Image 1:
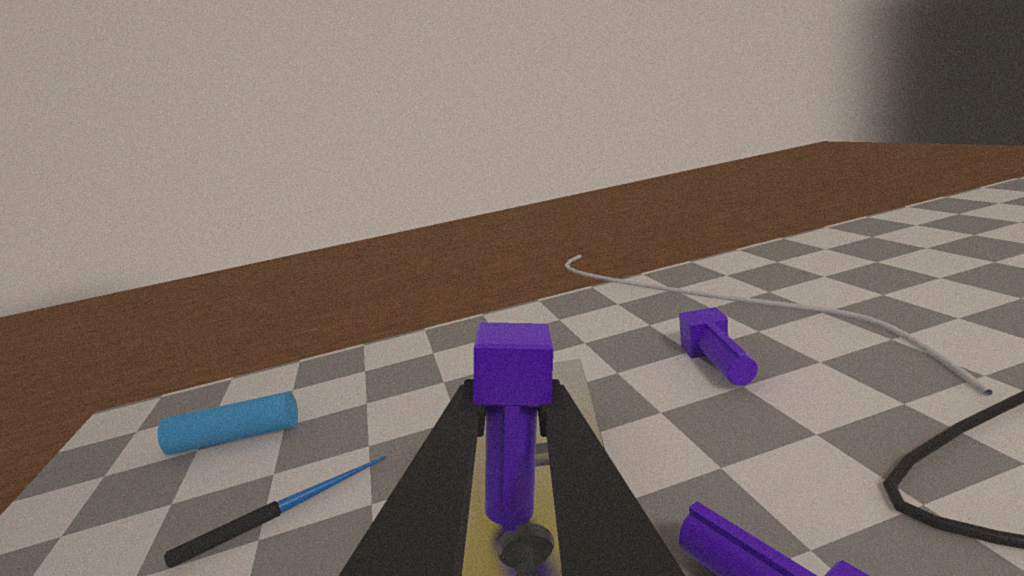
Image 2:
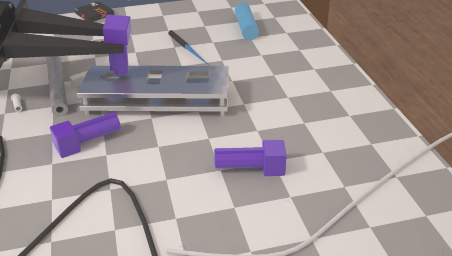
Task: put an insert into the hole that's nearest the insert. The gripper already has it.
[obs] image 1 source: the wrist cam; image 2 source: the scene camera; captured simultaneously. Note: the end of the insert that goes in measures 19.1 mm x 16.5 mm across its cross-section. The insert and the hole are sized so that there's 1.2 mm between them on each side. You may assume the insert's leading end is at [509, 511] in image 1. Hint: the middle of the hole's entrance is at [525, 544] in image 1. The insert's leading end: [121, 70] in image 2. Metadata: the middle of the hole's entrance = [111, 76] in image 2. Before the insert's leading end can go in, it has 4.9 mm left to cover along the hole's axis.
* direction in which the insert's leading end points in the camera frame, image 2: [-0.07, 0.69, 0.72]
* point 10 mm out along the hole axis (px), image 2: [109, 68]
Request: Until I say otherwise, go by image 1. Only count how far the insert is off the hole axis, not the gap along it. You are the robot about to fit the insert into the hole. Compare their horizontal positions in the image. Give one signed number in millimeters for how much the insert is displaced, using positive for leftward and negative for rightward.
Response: +3 mm
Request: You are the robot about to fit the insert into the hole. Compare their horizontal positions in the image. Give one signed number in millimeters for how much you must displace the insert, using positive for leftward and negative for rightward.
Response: -3 mm
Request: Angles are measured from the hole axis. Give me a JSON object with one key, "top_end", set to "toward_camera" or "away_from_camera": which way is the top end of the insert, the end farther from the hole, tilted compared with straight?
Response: {"top_end": "away_from_camera"}
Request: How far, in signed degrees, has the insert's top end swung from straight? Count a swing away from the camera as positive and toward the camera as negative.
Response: +4°
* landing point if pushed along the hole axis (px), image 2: [121, 74]
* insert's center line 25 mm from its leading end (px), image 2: [119, 52]
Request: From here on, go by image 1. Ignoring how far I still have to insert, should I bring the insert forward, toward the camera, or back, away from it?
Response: I should bring it forward.
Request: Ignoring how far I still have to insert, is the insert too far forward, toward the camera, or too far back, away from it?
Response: It's too far back.
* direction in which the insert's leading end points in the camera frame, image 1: [-0.02, 0.97, 0.23]
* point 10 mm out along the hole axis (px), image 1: [520, 520]
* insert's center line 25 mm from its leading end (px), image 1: [510, 444]
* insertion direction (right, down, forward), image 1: [0.16, 0.93, 0.32]
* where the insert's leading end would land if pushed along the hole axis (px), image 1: [511, 523]
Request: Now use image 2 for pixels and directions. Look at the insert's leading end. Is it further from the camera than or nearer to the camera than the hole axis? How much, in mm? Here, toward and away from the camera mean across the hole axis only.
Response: 2 mm further
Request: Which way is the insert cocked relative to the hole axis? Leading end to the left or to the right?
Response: left
